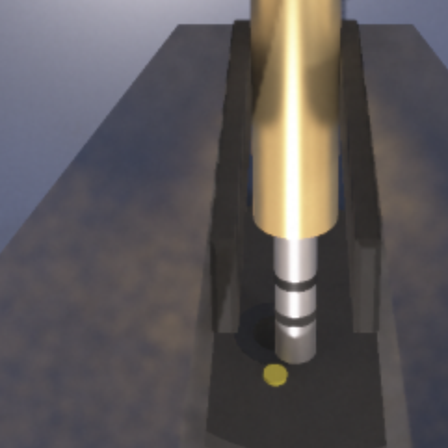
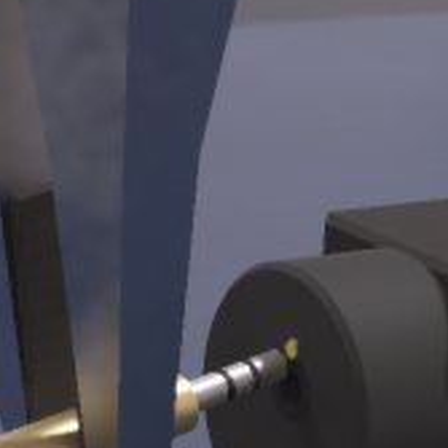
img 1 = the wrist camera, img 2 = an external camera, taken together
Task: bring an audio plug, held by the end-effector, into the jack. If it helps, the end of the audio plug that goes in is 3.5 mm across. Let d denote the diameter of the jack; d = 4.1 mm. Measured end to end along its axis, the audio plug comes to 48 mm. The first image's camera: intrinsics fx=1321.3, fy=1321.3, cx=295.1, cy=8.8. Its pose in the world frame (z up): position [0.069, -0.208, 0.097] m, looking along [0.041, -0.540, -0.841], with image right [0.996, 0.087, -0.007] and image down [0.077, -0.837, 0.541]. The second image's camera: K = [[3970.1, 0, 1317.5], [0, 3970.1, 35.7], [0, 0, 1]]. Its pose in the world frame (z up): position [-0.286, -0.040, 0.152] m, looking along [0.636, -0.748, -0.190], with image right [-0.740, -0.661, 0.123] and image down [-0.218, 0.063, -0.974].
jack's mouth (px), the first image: (276, 333)
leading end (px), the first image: (295, 355)
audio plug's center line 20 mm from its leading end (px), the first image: (295, 151)
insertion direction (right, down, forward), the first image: [-0.09, 0.84, 0.54]
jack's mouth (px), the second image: (291, 390)
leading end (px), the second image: (281, 363)
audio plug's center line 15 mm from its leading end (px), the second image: (171, 405)
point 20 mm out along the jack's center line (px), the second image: (133, 413)
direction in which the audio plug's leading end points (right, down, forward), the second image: [0.61, -0.24, 0.76]
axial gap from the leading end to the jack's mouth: 0.4 mm
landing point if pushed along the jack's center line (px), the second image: (284, 362)
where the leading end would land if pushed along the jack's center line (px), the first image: (295, 358)

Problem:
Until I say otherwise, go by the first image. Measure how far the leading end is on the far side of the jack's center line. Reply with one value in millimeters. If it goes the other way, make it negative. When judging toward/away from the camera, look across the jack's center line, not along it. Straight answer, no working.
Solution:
-2.6

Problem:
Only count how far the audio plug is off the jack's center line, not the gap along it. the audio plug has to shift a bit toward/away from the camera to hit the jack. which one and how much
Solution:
away, 2.6 mm

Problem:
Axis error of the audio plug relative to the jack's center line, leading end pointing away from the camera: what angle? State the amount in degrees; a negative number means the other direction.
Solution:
-9

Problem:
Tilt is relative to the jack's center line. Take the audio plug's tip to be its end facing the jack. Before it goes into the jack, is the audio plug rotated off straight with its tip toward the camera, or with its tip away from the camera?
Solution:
It's rotated with its tip toward the camera.

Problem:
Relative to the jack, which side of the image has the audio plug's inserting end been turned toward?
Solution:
Right

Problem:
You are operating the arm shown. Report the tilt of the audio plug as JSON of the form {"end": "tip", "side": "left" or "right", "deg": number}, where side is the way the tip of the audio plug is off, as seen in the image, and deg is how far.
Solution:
{"end": "tip", "side": "right", "deg": 6}
